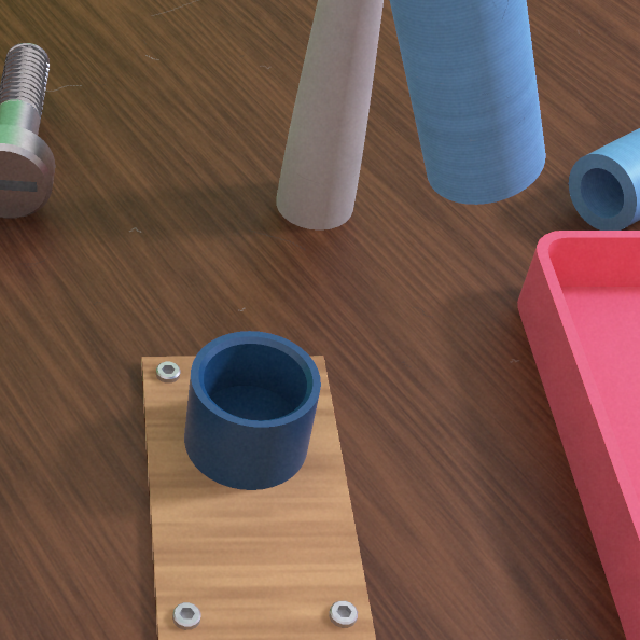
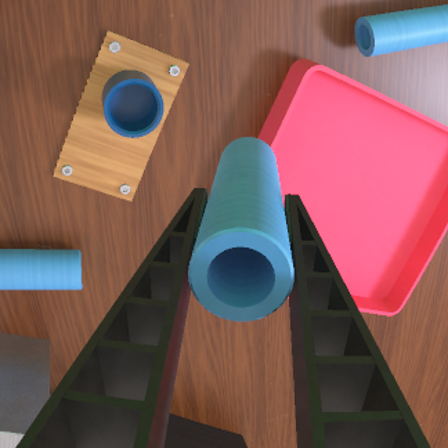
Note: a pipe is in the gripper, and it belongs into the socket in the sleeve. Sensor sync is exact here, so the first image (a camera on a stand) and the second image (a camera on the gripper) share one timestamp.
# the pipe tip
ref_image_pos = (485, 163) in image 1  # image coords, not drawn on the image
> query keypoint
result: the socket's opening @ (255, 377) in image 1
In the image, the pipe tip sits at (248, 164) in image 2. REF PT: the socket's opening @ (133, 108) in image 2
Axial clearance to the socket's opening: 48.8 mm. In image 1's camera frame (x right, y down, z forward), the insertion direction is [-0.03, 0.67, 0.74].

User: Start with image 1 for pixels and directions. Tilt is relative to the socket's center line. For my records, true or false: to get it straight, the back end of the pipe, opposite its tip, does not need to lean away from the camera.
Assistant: False
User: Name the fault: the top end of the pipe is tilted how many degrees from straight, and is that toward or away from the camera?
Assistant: 7 degrees toward the camera
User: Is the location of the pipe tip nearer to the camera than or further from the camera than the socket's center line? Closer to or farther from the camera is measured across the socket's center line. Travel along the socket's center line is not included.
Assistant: Further
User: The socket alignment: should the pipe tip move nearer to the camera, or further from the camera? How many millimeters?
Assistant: Nearer, 16.1 mm
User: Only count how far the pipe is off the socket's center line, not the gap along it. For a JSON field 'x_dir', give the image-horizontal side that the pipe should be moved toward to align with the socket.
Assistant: left
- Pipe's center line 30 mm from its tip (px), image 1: (461, 22)
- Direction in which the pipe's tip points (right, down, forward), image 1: [0.32, 0.62, 0.71]
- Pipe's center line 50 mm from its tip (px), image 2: (245, 210)
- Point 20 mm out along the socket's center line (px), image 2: (139, 122)
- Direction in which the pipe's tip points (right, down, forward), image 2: [-0.01, -0.16, 0.99]
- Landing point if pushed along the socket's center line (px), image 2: (214, 124)
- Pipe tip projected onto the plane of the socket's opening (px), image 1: (429, 355)
